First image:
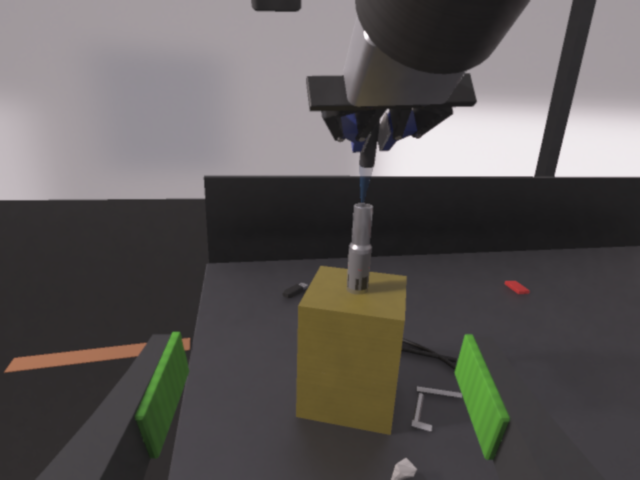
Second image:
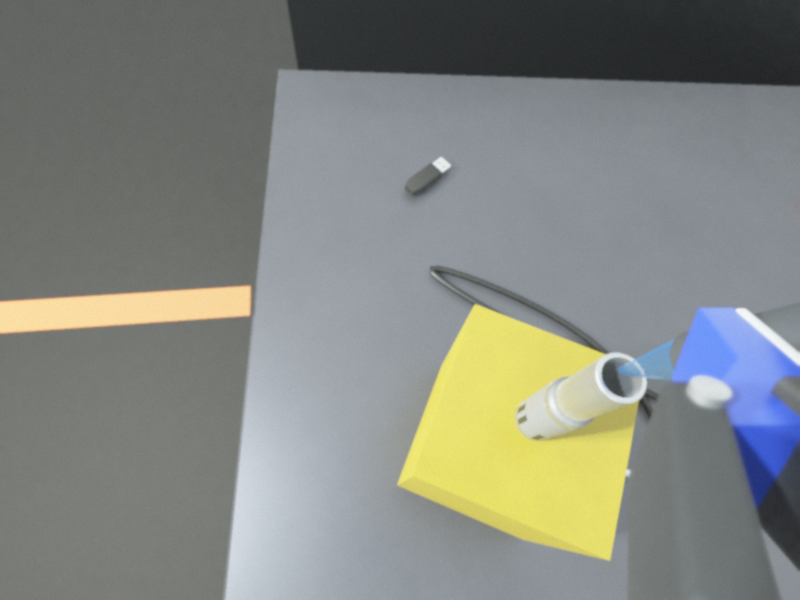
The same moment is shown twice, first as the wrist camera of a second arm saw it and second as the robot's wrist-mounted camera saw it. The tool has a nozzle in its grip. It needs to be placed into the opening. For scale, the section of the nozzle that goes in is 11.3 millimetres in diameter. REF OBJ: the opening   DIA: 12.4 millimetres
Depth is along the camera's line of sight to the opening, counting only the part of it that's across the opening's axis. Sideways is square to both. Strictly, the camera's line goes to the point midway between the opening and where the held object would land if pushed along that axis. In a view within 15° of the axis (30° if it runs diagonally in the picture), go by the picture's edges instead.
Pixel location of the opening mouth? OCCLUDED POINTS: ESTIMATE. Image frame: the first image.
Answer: [363, 205]
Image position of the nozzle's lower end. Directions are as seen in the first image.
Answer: [362, 202]
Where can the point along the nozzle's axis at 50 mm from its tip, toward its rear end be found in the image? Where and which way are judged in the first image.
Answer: [369, 142]
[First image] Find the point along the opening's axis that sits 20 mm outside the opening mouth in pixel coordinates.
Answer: [365, 181]
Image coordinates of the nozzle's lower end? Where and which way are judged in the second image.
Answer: [622, 370]
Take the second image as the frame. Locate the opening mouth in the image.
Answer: [621, 377]
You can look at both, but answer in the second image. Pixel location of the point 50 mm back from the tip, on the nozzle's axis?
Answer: [761, 347]
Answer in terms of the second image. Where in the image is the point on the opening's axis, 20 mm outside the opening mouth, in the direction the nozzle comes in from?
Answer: [661, 357]
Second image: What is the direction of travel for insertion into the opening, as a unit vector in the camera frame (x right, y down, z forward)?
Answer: [-0.06, 0.40, 0.91]
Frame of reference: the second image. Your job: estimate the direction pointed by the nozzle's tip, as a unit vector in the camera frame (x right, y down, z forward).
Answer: [-0.05, 0.24, 0.97]
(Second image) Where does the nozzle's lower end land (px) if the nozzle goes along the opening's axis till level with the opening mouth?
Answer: [618, 372]
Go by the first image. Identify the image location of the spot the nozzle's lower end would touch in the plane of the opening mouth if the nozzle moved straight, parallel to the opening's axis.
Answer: [362, 205]
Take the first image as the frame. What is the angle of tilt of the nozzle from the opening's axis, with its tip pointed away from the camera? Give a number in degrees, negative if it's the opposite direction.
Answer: 10
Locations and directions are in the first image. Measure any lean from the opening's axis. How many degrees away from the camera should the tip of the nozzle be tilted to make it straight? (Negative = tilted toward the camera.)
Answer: -10°
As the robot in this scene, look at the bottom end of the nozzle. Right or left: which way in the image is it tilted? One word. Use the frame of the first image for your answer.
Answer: left
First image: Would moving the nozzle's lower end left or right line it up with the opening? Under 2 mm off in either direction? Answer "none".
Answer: none
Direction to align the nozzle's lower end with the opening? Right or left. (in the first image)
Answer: Right
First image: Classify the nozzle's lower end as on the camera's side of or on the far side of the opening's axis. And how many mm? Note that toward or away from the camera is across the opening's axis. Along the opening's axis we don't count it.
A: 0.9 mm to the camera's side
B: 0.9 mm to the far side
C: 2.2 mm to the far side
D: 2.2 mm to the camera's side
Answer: B
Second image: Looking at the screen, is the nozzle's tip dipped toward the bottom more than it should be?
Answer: No
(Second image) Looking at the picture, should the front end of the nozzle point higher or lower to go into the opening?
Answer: lower
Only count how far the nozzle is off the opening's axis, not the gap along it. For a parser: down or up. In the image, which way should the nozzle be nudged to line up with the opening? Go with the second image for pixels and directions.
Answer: down
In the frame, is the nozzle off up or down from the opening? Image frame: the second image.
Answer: up
